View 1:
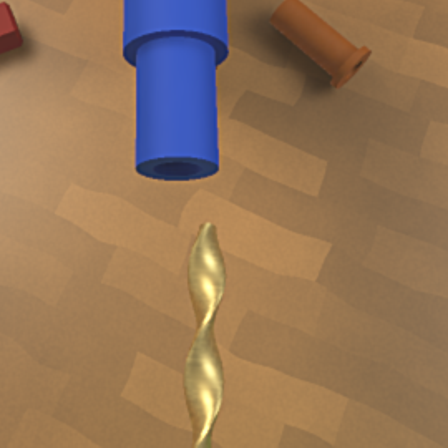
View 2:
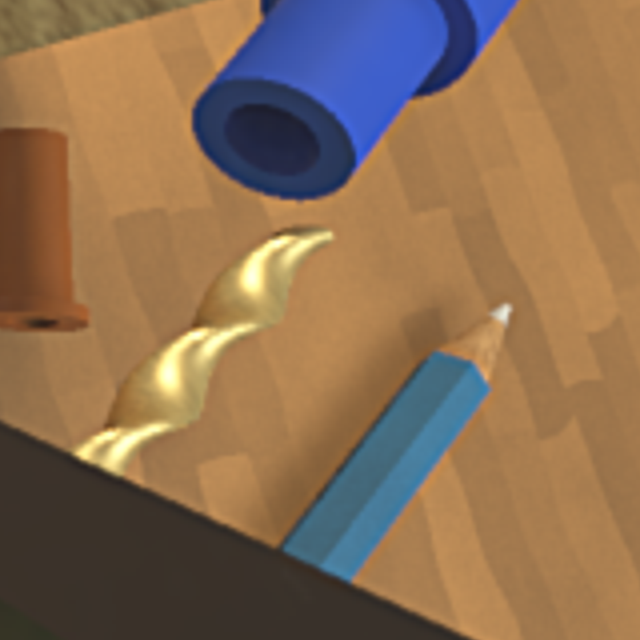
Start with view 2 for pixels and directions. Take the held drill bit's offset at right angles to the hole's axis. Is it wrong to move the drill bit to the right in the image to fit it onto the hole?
Yes
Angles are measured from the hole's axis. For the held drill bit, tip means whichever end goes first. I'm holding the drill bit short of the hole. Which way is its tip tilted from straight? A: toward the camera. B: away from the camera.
B
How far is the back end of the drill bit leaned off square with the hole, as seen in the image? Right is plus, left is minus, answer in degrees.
-3°
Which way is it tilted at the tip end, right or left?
right
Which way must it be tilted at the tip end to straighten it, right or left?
left
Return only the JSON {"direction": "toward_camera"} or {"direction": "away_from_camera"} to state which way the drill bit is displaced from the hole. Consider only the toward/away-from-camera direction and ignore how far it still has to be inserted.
{"direction": "toward_camera"}
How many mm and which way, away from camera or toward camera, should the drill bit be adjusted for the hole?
1.2 mm away from the camera.
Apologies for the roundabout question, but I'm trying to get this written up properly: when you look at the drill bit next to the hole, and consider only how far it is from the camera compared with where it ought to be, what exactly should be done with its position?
Move it farther from the camera
